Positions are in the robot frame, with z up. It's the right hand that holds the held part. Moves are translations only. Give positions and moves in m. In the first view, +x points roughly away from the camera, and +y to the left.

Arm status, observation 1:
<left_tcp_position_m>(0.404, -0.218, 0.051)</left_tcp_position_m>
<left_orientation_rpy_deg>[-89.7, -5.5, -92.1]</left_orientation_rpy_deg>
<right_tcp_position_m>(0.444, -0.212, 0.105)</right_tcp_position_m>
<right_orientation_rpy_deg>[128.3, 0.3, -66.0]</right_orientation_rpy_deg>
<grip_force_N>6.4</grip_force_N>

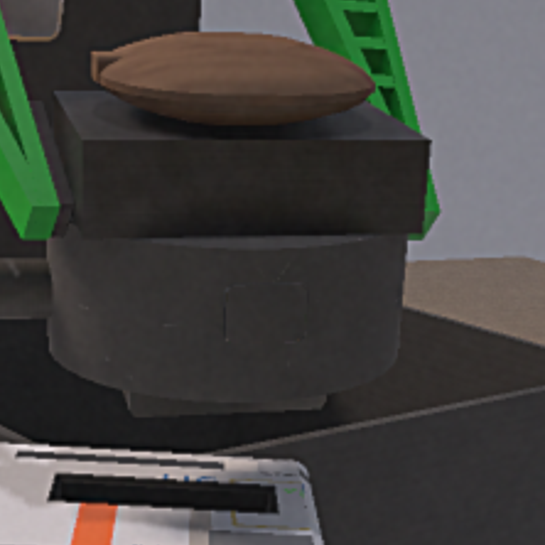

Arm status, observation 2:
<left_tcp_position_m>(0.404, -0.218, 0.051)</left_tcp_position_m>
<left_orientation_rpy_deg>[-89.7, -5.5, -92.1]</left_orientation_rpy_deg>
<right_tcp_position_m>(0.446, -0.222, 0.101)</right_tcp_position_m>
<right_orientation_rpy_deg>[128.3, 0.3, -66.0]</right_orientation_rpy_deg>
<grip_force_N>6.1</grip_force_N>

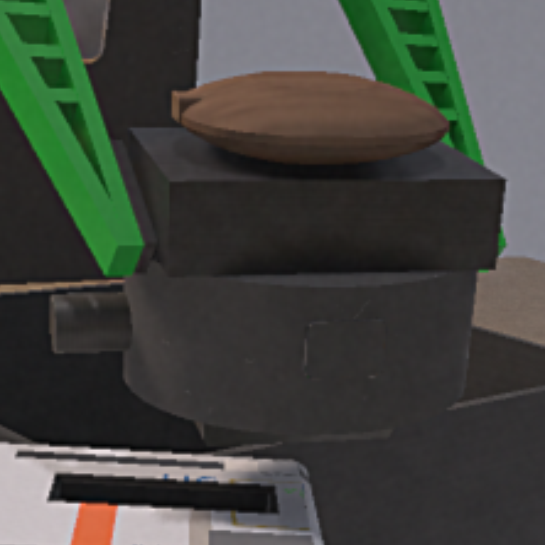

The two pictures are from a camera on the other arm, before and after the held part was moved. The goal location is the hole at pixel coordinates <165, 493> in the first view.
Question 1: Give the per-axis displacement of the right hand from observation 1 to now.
(0.002, -0.010, -0.004)
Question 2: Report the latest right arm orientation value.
[128.3, 0.3, -66.0]
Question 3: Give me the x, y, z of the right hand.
(0.446, -0.222, 0.101)
